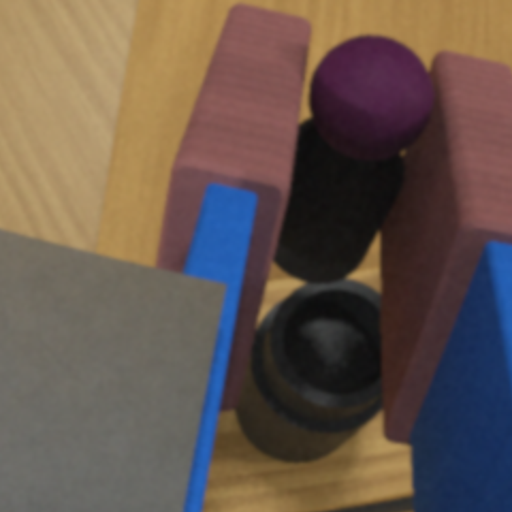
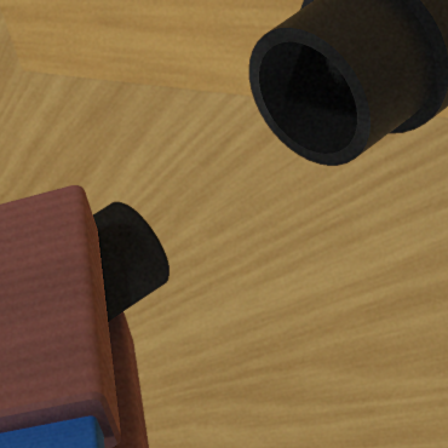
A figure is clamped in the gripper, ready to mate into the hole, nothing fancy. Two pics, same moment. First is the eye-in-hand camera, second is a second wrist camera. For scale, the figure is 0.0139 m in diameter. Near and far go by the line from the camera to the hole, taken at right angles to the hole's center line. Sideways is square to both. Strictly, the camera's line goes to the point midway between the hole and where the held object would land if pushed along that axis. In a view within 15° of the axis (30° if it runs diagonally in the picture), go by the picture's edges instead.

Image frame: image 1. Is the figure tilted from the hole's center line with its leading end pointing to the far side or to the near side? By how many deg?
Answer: 4° to the near side
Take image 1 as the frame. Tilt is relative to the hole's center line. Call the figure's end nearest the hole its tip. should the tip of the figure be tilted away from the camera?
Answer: yes
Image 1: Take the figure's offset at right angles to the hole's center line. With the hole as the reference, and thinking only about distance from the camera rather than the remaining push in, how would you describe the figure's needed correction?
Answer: Closer to the camera
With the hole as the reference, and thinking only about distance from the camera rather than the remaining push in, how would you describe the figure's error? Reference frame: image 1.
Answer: Further from the camera than the target
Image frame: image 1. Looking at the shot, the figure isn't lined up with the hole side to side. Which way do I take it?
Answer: Right
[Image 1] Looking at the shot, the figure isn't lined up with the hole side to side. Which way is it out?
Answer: Left
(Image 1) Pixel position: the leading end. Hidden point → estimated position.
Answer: (315, 235)
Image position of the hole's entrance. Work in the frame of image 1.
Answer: (338, 341)
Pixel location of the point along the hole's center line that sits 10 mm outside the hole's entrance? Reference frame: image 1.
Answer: (350, 323)
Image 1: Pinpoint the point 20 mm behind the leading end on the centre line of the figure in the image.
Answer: (345, 161)
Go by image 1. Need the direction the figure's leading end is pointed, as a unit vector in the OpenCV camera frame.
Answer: [-0.21, 0.59, 0.78]
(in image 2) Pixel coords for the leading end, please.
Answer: (141, 241)
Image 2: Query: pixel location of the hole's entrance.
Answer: (305, 99)
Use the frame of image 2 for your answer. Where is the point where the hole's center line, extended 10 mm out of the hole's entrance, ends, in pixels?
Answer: (252, 137)
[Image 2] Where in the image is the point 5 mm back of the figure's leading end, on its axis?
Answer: (113, 259)
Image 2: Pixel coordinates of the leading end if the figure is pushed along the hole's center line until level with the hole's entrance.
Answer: (282, 139)
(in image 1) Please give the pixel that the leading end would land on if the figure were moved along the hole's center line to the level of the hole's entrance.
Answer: (289, 299)
